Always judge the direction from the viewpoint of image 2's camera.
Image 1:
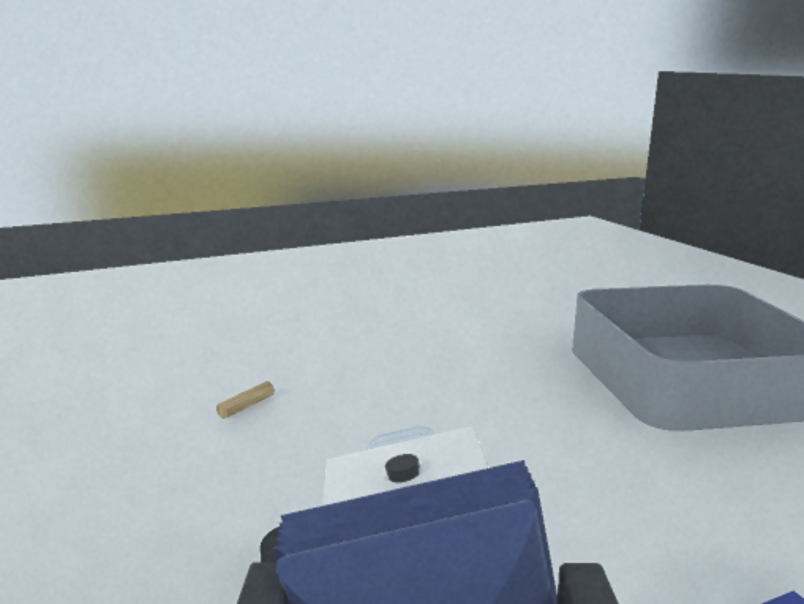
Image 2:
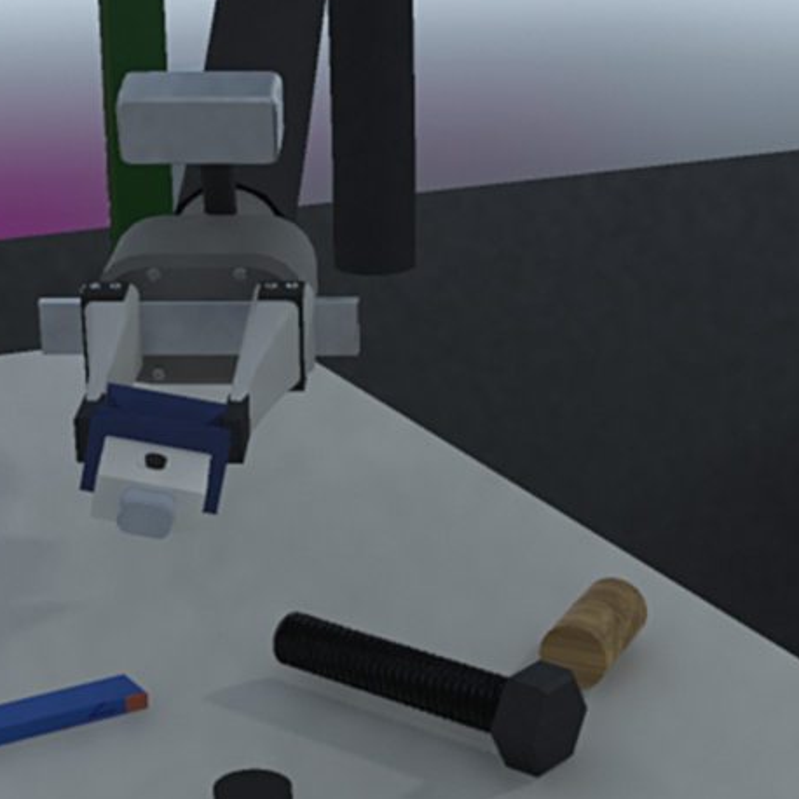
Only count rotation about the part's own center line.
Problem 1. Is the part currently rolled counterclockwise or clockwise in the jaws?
clockwise

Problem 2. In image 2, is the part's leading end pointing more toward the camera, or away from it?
toward
